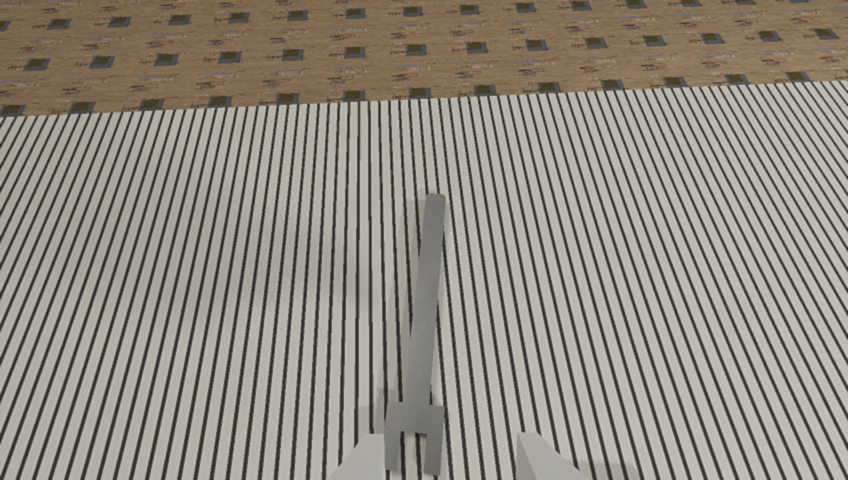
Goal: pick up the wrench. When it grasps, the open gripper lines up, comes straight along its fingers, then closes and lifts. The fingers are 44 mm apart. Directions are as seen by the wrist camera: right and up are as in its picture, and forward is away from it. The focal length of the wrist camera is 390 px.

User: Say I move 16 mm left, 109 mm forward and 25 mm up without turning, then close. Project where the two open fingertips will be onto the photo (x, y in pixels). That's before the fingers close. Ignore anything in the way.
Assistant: (376, 316) and (448, 315)

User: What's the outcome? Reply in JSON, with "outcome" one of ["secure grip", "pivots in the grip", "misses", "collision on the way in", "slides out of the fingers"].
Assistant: {"outcome": "secure grip"}
